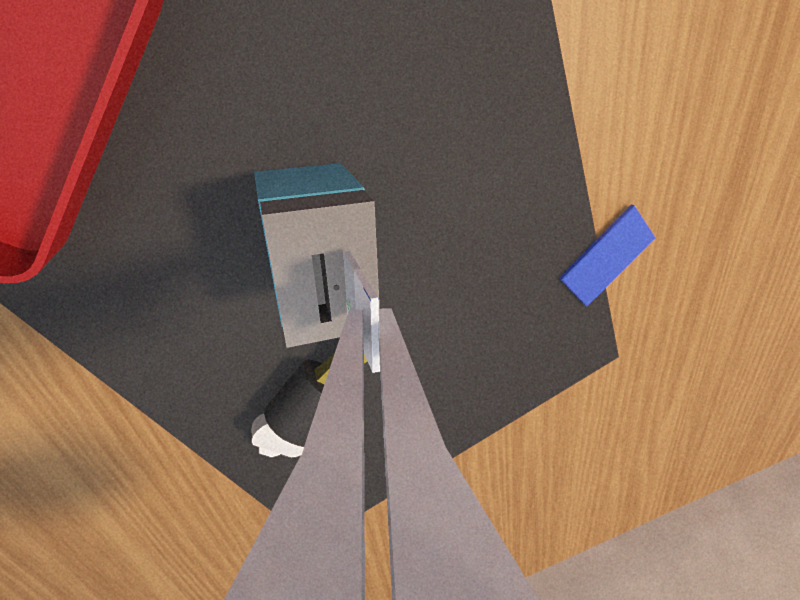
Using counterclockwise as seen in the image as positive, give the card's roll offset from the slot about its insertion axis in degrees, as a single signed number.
-2
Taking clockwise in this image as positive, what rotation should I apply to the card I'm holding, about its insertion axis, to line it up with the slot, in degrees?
-2°
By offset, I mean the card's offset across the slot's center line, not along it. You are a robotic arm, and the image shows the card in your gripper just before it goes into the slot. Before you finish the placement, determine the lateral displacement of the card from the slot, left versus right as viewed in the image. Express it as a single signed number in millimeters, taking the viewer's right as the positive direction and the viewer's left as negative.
+8.6 mm
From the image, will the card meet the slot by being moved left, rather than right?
Yes
